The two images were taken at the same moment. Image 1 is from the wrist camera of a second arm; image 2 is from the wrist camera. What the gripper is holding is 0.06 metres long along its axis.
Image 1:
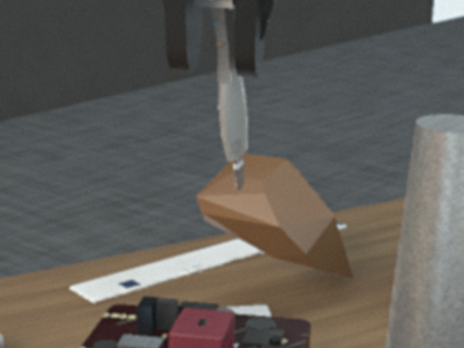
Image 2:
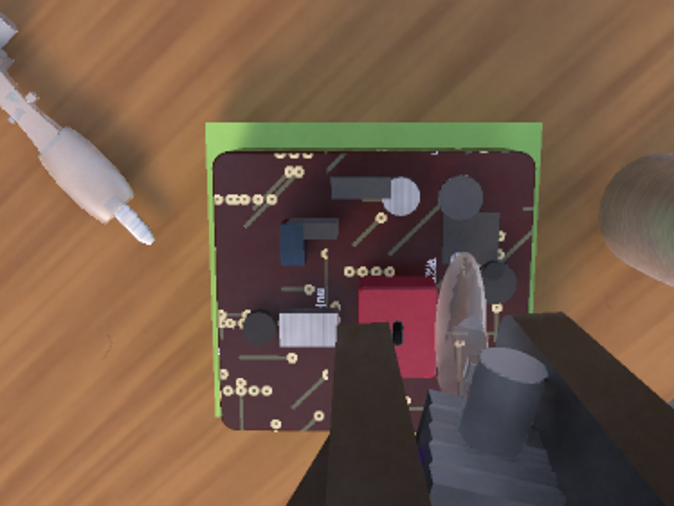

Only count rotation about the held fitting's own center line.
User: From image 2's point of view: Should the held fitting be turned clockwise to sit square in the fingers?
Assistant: No
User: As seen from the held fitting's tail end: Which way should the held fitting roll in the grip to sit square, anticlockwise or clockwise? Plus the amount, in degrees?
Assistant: 15° anticlockwise
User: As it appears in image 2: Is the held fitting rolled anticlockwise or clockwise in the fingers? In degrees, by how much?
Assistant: 15° clockwise
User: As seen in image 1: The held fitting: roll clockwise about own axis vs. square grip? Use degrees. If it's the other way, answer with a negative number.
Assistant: 15
